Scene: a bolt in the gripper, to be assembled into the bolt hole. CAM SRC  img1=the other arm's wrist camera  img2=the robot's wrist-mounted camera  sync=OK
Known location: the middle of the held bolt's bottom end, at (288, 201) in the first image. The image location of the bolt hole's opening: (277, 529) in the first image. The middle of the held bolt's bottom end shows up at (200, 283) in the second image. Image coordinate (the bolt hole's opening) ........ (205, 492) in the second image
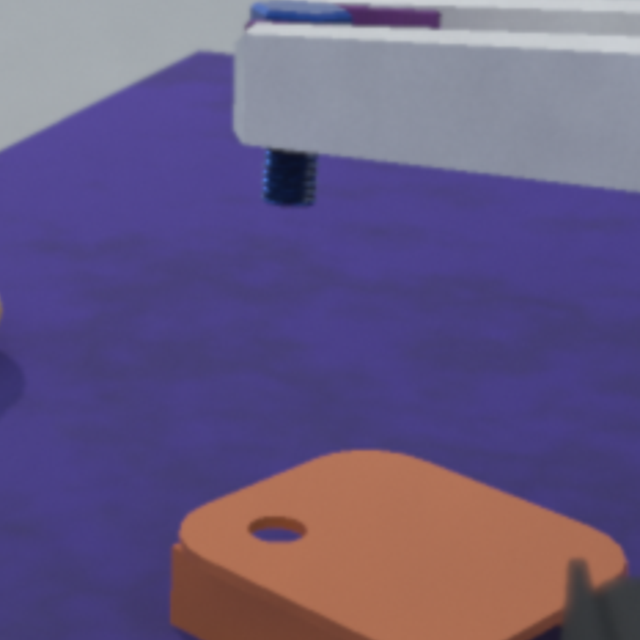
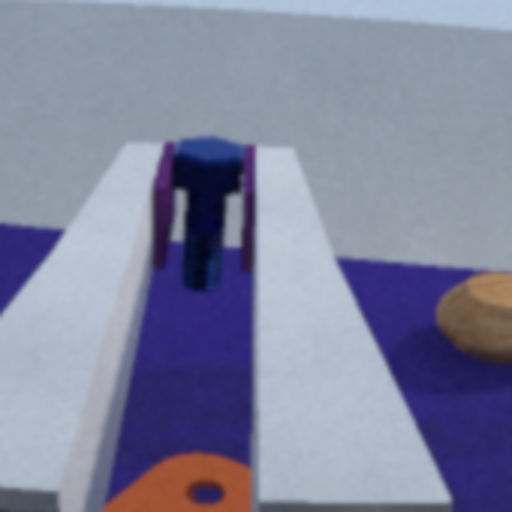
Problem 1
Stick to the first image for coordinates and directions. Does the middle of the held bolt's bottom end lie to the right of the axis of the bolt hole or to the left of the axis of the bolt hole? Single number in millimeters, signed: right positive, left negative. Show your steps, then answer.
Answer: Leading end at (288, 201), bolt hole at (277, 529)
Gap along the axis ≈ 50.6 mm
Pushed straight in, it lands at (275, 533)
Its miss has a component of 1.2 px left
Scale that way ≈ 6.84 px/mm
Offset = 1.2 / 6.84 = 0.2 mm
Answer: -0.2

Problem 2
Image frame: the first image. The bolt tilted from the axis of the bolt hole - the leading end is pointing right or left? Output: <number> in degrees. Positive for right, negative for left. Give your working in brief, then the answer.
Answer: Leading end at (288, 201)
20 mm back along its center line: (297, 60)
If it were straight, that would be at (293, 61)
The difference has a component of 4.0 px right
At about 7.3 px/mm, that's 4.0 / 7.3 = 0.5 mm
Its top leans asin(0.5 / 20) = 1° that way, so its leading end points left
Answer: -1

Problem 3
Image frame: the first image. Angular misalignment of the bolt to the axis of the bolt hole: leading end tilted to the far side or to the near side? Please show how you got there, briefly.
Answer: If it were straight, the bolt would be seen about 73° from end-on
It's seen about 76° from end-on
Its top leans 76 - 73 = 3° to the far side, so its leading end points to the near side
Answer: near side

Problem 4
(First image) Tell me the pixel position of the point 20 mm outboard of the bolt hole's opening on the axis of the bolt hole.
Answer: (282, 402)

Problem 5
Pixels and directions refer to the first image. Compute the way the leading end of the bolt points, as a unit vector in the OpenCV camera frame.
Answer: [-0.06, 0.98, 0.21]

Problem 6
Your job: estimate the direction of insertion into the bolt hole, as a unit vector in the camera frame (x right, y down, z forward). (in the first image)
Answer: [-0.03, 0.97, 0.25]

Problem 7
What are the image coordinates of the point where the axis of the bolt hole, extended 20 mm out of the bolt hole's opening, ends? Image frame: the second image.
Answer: (205, 416)

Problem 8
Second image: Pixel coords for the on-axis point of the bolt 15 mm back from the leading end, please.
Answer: (205, 211)

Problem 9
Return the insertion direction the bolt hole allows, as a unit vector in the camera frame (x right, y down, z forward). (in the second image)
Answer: [-0.04, 0.94, 0.35]

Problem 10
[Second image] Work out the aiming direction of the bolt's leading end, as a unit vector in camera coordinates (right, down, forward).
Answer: [-0.08, 0.93, 0.37]

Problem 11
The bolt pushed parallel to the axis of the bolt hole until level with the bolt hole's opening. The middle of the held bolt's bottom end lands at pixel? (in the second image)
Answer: (198, 492)

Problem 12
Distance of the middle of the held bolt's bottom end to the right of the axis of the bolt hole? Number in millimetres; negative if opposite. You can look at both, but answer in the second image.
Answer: -1.4
